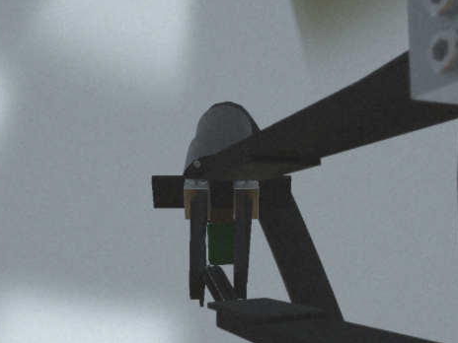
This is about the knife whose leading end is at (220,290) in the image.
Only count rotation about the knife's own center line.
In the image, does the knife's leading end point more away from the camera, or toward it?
Toward
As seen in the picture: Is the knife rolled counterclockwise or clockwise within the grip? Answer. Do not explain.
Counterclockwise
